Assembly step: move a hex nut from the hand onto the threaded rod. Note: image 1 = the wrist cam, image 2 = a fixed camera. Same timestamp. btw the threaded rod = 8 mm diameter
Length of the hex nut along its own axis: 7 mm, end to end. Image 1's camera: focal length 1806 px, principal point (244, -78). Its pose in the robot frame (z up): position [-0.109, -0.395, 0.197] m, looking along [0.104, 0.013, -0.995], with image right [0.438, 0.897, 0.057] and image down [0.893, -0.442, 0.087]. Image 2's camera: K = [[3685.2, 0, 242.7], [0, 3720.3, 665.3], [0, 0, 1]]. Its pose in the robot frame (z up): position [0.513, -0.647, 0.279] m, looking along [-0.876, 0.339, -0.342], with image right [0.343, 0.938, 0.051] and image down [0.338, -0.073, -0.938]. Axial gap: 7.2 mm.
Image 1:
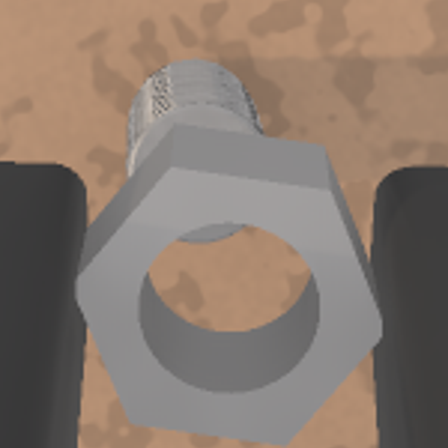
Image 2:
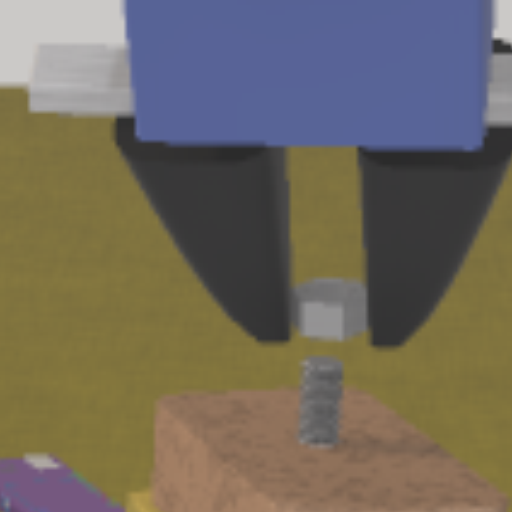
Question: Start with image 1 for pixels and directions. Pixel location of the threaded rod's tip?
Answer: (200, 174)
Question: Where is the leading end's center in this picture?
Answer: (229, 253)
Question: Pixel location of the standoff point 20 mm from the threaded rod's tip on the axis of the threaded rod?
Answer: (215, 280)
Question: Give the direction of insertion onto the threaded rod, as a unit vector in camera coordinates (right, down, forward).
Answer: [-0.06, -0.09, 0.99]
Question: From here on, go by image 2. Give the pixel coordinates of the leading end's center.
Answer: (330, 326)
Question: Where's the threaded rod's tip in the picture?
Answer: (322, 361)
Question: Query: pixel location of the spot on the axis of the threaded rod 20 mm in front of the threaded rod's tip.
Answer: (329, 253)
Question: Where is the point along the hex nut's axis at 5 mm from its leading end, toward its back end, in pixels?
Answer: (330, 300)
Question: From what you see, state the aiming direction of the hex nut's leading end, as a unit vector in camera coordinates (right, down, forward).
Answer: [0.01, 0.90, 0.44]
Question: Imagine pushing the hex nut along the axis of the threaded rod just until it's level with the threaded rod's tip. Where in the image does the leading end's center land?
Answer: (328, 365)
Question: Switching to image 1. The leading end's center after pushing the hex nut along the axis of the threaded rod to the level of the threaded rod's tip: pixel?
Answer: (223, 217)
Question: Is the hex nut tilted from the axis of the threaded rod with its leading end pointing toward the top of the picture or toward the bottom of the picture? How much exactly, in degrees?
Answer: 6° up
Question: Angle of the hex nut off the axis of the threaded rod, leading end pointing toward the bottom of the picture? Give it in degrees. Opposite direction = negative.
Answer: -6
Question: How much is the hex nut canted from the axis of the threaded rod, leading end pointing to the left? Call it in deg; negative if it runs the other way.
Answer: -3
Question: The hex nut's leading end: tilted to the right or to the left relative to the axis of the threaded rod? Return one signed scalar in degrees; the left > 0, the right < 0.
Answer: -3
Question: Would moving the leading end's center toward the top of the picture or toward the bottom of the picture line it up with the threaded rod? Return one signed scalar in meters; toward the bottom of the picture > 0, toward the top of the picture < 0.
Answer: -0.0024
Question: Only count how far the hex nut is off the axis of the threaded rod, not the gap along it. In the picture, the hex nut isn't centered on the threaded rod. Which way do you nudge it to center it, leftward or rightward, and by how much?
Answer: Leftward, 1.2 mm
